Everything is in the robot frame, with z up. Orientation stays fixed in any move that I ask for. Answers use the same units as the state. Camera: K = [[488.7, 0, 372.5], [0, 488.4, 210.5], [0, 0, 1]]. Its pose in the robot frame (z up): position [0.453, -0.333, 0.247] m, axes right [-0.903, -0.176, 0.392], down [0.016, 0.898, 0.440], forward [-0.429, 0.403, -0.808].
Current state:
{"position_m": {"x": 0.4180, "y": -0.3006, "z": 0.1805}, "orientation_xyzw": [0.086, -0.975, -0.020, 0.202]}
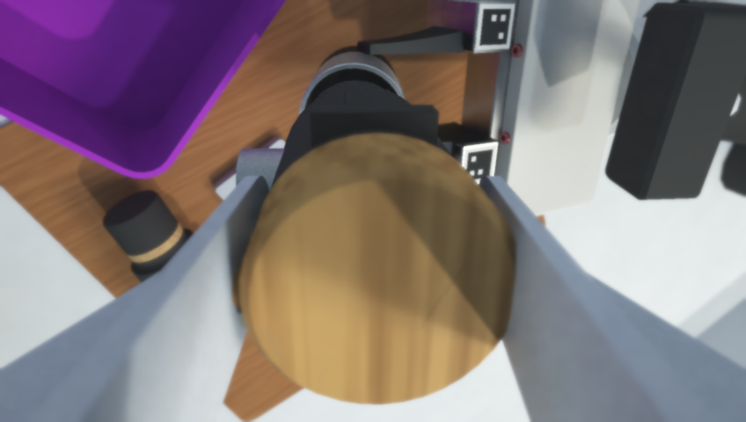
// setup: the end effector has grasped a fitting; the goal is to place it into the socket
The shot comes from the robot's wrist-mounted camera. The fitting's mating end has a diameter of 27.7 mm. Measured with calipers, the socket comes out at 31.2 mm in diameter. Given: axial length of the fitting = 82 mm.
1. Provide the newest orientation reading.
[0.086, -0.975, -0.020, 0.202]

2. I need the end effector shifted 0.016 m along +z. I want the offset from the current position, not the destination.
{"x": 0.0000, "y": 0.0000, "z": 0.0160}
